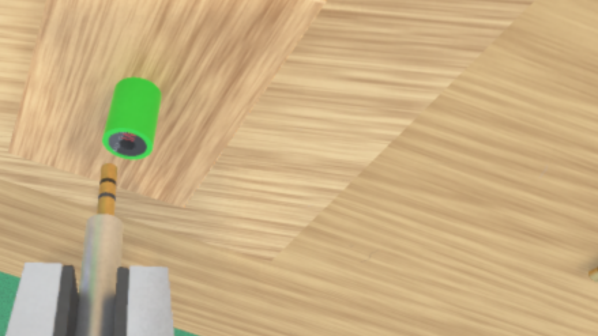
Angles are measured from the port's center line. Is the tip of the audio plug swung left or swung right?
It's swung left.

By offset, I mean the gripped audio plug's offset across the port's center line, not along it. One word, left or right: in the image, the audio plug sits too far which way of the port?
left

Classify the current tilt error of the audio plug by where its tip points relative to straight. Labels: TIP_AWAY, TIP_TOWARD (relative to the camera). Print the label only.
TIP_AWAY

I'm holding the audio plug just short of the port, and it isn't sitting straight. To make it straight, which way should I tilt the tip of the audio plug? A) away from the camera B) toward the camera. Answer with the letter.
B

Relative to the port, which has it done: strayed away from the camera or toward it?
toward

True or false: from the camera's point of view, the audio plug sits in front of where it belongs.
True
